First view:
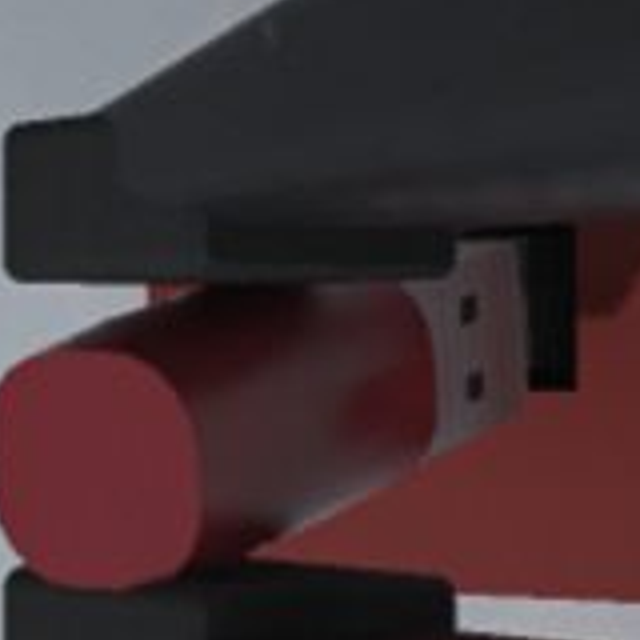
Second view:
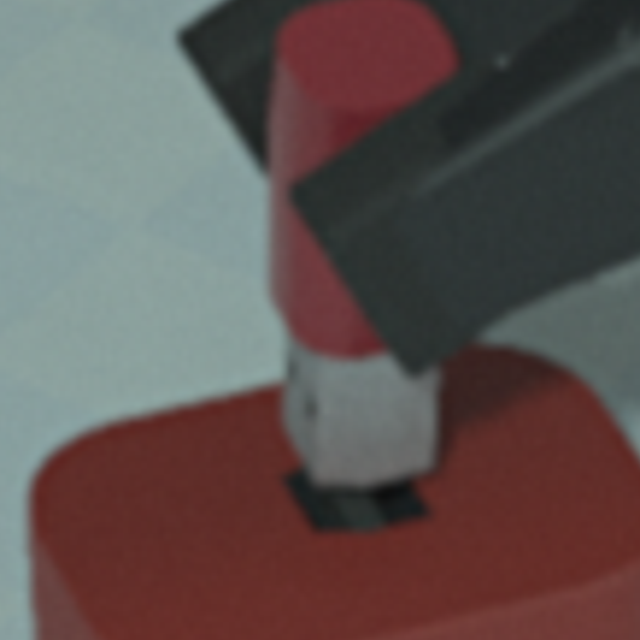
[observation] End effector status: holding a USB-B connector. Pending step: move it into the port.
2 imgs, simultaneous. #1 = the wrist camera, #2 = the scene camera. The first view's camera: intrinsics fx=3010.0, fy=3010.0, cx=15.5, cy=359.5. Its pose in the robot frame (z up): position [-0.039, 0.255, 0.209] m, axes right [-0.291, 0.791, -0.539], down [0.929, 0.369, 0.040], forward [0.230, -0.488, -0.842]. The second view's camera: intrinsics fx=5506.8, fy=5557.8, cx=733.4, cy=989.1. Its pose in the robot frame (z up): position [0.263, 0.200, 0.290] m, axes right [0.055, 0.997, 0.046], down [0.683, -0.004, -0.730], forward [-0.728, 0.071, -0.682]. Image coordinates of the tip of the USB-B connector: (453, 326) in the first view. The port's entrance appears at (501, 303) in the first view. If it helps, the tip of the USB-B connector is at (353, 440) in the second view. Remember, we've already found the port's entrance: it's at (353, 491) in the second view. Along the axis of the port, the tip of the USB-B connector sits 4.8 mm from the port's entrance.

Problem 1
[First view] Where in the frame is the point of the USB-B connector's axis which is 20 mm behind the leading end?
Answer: (244, 409)

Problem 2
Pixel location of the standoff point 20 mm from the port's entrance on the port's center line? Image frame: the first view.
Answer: (313, 314)

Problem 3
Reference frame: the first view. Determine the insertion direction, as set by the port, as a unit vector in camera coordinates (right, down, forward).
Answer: [0.54, -0.04, 0.84]

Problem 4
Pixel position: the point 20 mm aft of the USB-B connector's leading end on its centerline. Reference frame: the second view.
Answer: (361, 205)

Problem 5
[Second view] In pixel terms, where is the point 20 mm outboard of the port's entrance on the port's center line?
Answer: (353, 229)

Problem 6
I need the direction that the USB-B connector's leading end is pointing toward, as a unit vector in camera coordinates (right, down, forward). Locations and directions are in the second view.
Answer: [-0.08, 0.62, 0.78]

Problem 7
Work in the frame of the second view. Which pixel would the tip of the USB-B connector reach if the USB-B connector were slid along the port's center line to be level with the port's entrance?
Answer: (354, 501)

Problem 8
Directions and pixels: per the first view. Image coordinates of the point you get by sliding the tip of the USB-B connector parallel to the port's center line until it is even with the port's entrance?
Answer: (494, 323)

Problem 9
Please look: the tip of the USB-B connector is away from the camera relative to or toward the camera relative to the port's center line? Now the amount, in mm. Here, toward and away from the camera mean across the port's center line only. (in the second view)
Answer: 1.0 mm toward

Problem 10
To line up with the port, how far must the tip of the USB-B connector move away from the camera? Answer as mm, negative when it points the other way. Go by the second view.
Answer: 1.0

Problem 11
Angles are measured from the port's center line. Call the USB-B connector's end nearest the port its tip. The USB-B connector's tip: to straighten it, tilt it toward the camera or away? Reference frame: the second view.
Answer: Toward, by 8°.

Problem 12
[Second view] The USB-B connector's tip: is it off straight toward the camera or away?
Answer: Away, by 8°.

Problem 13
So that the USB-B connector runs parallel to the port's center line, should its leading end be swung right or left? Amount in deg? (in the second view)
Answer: 1° right

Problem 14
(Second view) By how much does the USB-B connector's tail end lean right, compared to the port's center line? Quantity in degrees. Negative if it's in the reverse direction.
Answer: 1

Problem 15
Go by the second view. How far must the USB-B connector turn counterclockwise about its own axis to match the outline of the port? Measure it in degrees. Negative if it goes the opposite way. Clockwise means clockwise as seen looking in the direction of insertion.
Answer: 0

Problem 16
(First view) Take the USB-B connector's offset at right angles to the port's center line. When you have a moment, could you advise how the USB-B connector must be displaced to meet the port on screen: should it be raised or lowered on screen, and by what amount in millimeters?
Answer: Raised, 0.9 mm

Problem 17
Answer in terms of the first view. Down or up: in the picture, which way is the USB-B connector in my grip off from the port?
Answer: down
